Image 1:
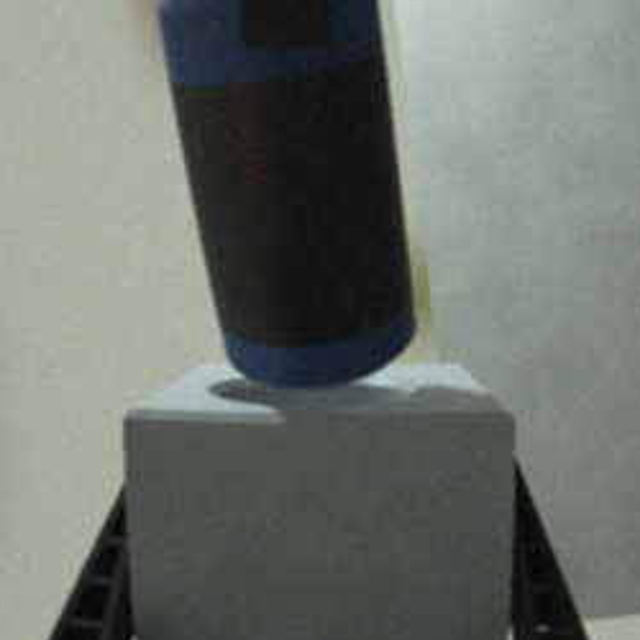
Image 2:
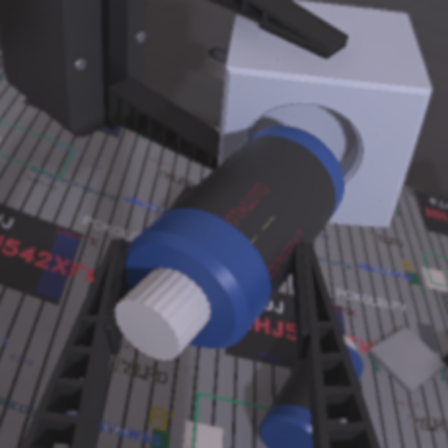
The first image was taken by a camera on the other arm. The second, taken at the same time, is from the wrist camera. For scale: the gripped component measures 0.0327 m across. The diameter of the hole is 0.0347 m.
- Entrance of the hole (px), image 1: [316, 388]
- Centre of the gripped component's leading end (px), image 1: [321, 343]
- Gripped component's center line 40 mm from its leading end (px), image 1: [284, 116]
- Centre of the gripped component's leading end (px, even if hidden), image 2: [294, 173]
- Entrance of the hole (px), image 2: [301, 153]
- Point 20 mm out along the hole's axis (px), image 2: [301, 199]
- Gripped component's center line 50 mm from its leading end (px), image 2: [205, 270]
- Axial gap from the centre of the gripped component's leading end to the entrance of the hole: 0.0081 m
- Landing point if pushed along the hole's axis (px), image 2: [294, 155]
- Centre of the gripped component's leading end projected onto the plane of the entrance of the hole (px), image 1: [322, 390]
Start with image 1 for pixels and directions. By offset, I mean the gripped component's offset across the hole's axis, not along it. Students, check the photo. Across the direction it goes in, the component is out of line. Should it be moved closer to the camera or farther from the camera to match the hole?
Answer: Farther
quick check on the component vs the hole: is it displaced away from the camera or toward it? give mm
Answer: toward the camera, 1.9 mm
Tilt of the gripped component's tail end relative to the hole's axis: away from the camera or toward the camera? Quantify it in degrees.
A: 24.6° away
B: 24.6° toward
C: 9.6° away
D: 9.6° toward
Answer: B
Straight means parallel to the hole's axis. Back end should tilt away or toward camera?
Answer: away
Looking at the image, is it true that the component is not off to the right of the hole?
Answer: No
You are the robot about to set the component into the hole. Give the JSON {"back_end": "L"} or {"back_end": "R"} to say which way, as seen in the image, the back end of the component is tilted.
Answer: {"back_end": "L"}
